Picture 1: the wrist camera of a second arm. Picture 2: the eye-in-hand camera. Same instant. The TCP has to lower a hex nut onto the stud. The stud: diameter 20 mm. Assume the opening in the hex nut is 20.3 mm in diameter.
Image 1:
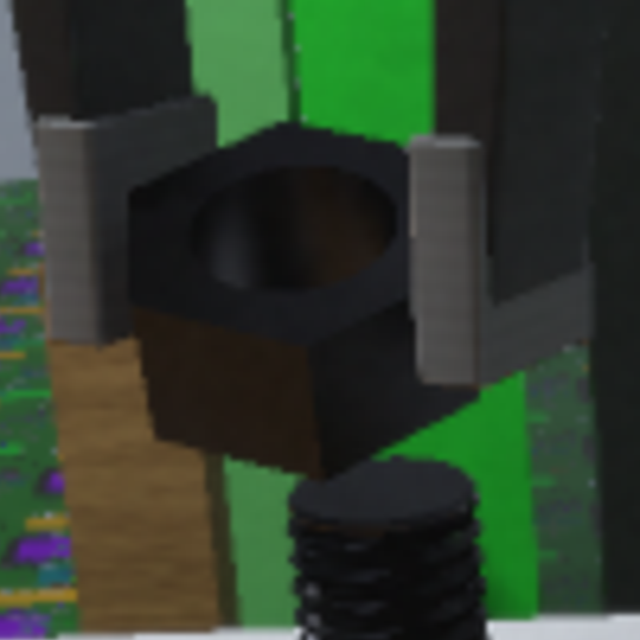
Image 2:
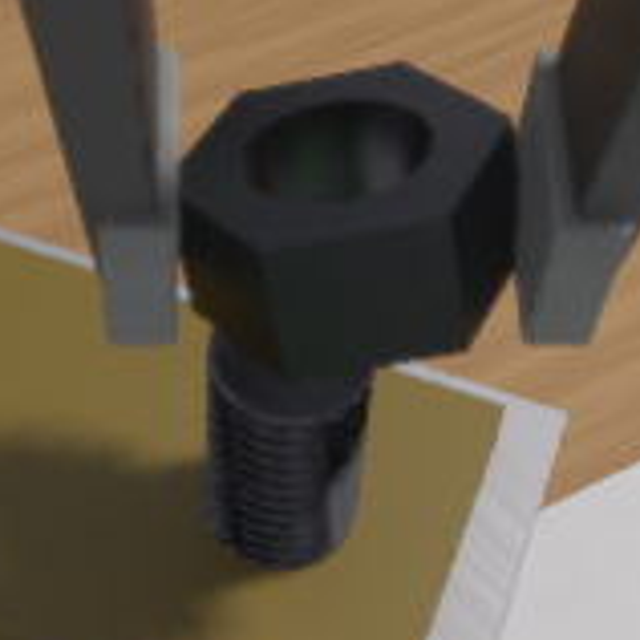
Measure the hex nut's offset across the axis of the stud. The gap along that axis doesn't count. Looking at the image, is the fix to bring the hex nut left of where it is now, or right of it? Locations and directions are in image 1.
The fix is to bring it right.
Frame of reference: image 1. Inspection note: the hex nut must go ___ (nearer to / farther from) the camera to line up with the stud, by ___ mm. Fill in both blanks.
Nearer to, 3.5 mm
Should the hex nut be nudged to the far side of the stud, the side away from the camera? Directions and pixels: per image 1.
No
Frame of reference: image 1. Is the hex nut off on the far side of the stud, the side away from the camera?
Yes
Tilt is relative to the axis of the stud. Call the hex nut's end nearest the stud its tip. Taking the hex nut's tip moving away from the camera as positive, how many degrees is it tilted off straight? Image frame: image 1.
22°
